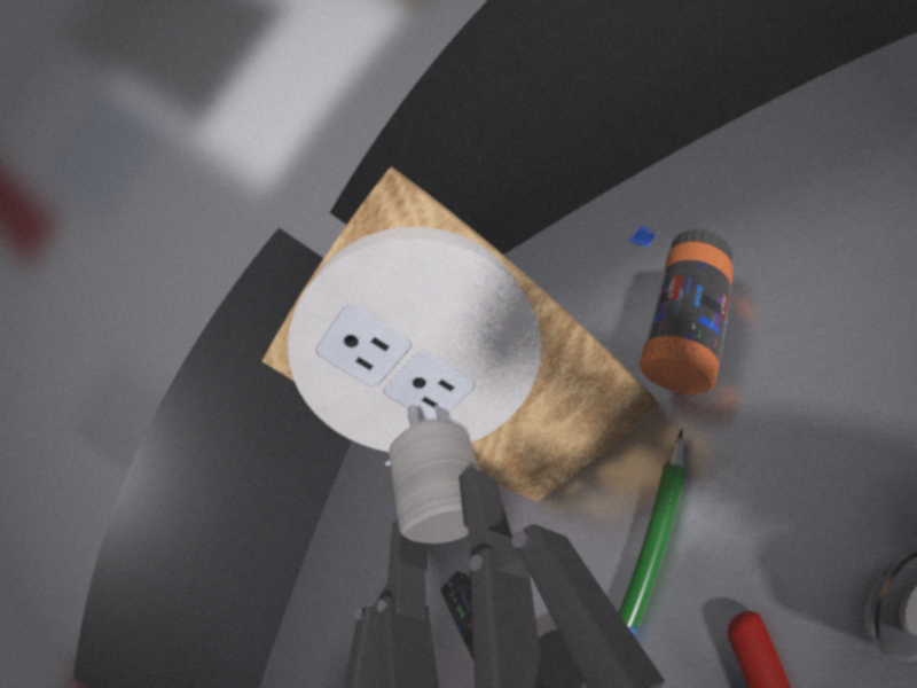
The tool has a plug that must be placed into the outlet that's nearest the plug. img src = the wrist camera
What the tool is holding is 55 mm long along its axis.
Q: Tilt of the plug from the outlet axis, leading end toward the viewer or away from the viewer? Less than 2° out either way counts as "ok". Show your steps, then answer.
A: If it were straight, the plug would be seen about 42° from end-on
It's seen about 50° from end-on
Its rear end leans 50 - 42 = 8° away from the viewer, so its leading end points toward the viewer
Final answer: Toward
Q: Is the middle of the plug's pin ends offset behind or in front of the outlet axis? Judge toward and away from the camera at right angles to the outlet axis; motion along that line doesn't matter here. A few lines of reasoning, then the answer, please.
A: Leading end at (422, 412), outlet at (429, 388)
Gap along the axis ≈ 13.7 mm
Pushed straight in, it lands at (421, 392)
Its miss has a component of 3.6 px away from the viewer
Scale that way ≈ 1.67 px/mm
Offset = 3.6 / 1.67 = 2.2 mm
Final answer: Behind
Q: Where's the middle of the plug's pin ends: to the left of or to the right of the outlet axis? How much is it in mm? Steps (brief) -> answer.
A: Leading end at (422, 412), outlet at (429, 388)
Gap along the axis ≈ 13.7 mm
Pushed straight in, it lands at (421, 392)
Its miss has a component of 7.4 px to the left
Scale that way ≈ 2.13 px/mm
Offset = 7.4 / 2.13 = 3.5 mm
Final answer: Left, 3.5 mm
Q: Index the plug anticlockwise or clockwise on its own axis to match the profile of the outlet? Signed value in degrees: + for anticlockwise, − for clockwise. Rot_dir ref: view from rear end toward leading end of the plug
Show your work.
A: Across its leading end, its midline runs from (412, 420) to (432, 402)
Matched to the outlet, that would run from (412, 421) to (432, 402)
So it's rolled about 2° clockwise
Final answer: 2
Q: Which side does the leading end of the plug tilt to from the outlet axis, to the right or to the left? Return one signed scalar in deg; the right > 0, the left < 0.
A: -7
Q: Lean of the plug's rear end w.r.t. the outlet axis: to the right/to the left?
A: Right
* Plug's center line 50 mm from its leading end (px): (444, 514)
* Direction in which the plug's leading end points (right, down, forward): [-0.22, -0.63, 0.75]
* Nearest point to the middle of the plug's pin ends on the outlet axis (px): (430, 408)
